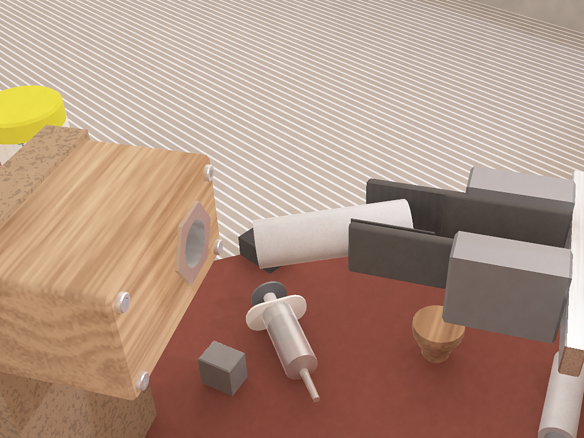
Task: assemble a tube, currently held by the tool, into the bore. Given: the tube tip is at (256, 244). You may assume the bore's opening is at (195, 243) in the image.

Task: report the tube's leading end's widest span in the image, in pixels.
49 px
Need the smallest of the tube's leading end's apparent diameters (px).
3 px
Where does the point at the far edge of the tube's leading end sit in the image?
(258, 246)
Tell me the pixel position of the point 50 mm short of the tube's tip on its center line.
(396, 224)
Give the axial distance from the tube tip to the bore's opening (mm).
22.3 mm
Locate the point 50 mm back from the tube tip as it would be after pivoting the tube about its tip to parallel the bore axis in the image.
(396, 265)
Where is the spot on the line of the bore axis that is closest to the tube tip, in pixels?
(254, 252)
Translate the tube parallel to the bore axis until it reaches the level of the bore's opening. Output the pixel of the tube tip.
(198, 235)
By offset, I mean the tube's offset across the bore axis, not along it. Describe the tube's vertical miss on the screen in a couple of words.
Too far up
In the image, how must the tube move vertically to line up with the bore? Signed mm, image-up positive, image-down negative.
-3.0 mm
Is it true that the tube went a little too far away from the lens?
Yes
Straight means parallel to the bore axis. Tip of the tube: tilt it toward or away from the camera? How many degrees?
Away, 13°
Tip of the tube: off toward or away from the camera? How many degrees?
Toward, 13°
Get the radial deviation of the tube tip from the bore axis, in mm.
3.5 mm
